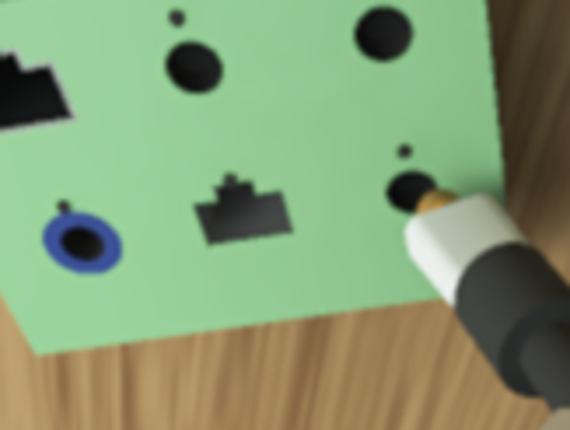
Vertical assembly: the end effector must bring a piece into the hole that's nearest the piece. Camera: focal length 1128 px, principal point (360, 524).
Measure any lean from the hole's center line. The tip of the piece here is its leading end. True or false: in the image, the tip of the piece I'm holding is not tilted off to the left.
False
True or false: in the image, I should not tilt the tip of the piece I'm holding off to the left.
True
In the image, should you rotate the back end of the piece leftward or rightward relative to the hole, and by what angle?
Leftward, 18°
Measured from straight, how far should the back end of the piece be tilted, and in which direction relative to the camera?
10°, away from the camera
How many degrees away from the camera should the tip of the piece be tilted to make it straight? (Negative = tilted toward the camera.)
-10°
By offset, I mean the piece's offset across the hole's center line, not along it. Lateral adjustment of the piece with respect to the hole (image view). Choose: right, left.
Left
